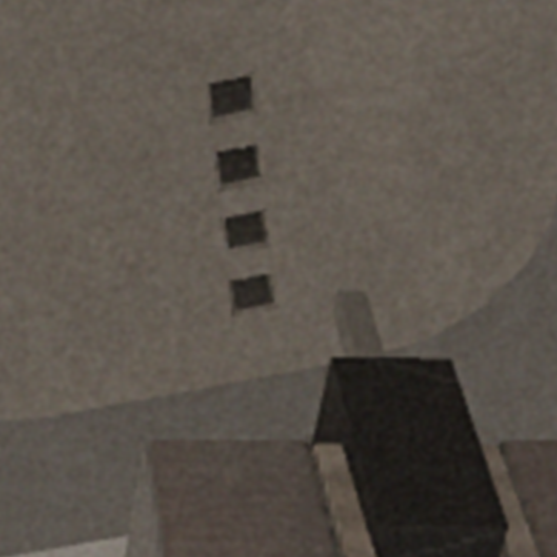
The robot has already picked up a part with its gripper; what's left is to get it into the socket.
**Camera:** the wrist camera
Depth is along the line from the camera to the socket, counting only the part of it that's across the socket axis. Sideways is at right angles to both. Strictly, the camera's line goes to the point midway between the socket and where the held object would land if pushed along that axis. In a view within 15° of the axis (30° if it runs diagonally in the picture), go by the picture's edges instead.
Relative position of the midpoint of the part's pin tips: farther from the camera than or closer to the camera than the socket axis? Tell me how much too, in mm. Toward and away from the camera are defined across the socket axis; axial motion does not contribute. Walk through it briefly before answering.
Leading end at (323, 411), socket at (243, 200)
Gap along the axis ≈ 21.6 mm
Pushed straight in, it lands at (258, 193)
Its miss has a component of 2.1 px closer to the camera
Scale that way ≈ 12.8 px/mm
Offset = 2.1 / 12.8 = 0.2 mm
=> Closer, 0.2 mm

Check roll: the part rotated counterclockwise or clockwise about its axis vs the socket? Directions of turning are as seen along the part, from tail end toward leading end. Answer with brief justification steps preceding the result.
Across its leading end, its midline runs from (310, 411) to (337, 412)
Matched to the socket, that would run from (310, 414) to (337, 409)
So it's rolled about 14° clockwise
=> Clockwise

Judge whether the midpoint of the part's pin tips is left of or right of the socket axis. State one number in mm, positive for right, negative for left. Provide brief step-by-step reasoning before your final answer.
Leading end at (323, 411), socket at (243, 200)
Gap along the axis ≈ 21.6 mm
Pushed straight in, it lands at (258, 193)
Its miss has a component of 16.5 px right
Scale that way ≈ 16.44 px/mm
Offset = 16.5 / 16.44 = 1.0 mm
=> 1.0
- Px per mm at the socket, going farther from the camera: 12.8
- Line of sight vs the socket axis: 37°
